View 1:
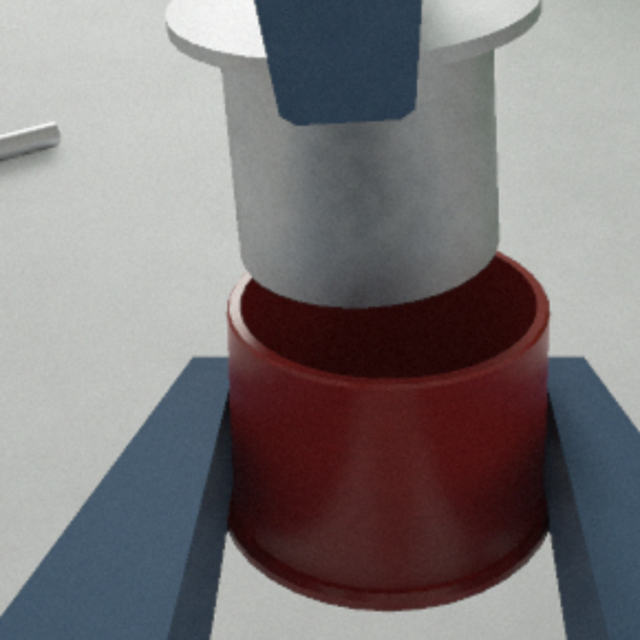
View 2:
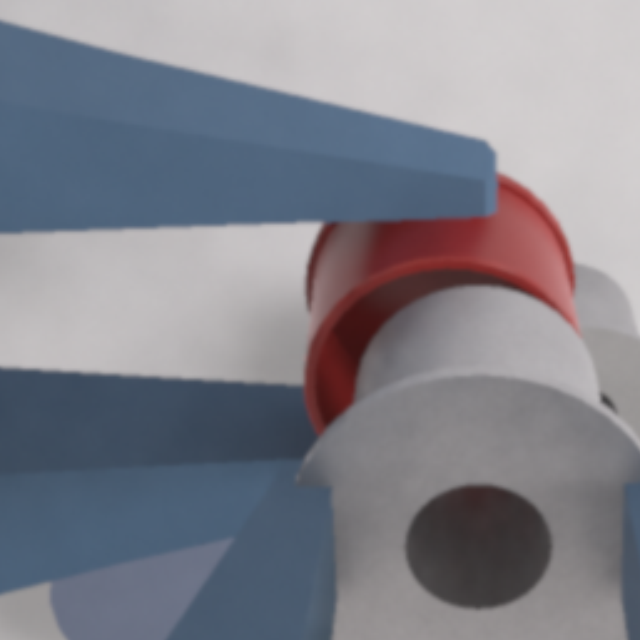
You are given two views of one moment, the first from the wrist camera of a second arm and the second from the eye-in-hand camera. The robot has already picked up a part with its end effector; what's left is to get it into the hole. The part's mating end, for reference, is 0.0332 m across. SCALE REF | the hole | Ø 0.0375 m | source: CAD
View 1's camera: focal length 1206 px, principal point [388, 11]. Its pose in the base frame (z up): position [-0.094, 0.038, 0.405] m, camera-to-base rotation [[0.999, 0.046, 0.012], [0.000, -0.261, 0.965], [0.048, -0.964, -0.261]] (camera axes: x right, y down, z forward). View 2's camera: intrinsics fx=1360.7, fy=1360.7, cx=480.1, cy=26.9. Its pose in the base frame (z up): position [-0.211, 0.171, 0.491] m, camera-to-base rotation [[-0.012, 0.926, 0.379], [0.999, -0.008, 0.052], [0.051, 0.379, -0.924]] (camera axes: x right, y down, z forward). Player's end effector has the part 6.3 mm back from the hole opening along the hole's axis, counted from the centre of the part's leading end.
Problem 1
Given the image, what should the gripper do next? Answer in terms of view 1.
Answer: Swing the part's back end 3 degrees right and 3 degrees away from the camera, pivoting on its leading end. Move the part 2 mm right and 4 mm toward the camera. Then slide it straight in.
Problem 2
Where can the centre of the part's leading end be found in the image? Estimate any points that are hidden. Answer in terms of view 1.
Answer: [370, 237]
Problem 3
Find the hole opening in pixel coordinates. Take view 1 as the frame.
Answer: [388, 297]
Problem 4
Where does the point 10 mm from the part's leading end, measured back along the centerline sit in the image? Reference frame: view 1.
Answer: [365, 166]
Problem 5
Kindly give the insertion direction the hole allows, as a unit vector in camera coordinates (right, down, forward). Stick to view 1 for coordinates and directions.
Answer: [0.00, 0.97, 0.26]
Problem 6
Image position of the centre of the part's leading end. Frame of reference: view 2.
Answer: [477, 395]
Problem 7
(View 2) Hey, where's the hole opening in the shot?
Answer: [446, 384]
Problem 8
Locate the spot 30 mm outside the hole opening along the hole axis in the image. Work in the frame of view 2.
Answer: [454, 526]
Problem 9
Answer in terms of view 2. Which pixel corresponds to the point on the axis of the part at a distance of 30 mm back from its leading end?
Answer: [478, 533]
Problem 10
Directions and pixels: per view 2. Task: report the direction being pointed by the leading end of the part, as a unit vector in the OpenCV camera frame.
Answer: [-0.01, -0.28, 0.96]
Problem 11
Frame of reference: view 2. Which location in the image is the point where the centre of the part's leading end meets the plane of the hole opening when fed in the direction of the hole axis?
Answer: [474, 369]
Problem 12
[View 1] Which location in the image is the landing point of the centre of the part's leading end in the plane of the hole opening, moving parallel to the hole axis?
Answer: [370, 282]
